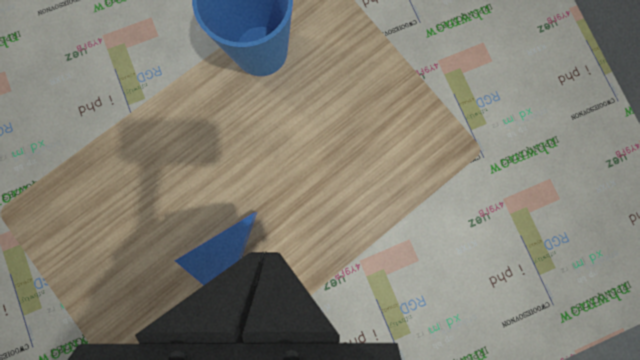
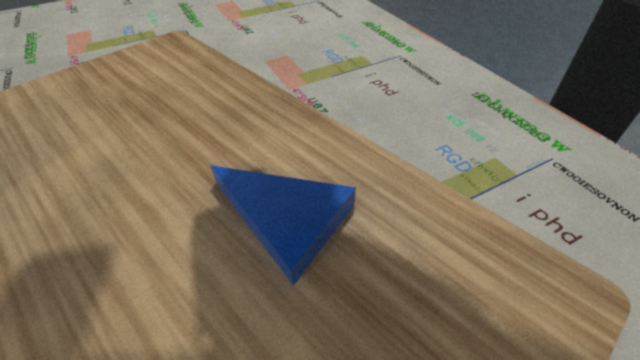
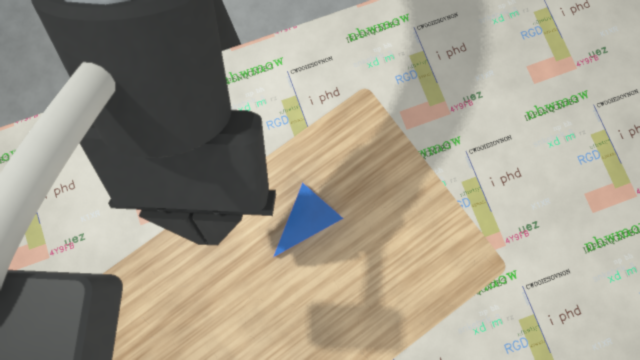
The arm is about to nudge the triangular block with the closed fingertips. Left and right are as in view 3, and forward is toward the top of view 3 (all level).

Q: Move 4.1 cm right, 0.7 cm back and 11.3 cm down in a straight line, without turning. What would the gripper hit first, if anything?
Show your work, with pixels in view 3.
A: Path of the gripper's tip: [208, 242] to [281, 246]
Height above the table: 13.7 cm to 2.4 cm
Nothing is in the way.
Answer: Nothing
